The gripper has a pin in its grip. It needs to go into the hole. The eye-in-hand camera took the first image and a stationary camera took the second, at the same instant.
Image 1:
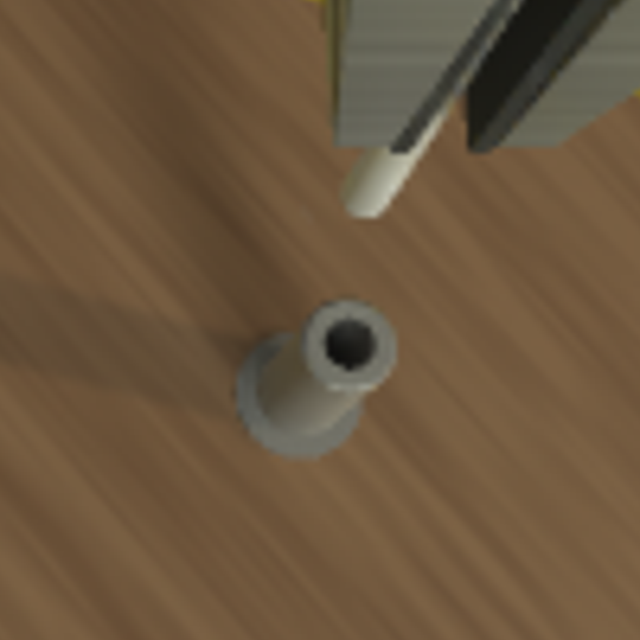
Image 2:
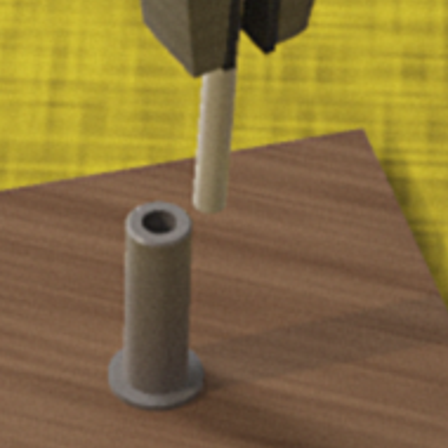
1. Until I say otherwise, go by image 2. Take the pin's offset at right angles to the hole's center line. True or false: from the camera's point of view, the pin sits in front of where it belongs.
True
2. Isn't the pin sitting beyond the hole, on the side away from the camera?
No
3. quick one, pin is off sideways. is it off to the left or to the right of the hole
to the right
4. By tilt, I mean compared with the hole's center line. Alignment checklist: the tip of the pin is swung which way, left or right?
left
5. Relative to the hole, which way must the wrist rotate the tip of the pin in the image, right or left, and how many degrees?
Right, 2.0 degrees
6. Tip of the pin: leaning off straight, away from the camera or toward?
Away
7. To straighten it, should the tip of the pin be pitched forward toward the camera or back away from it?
The tip should be pitched forward toward the camera.
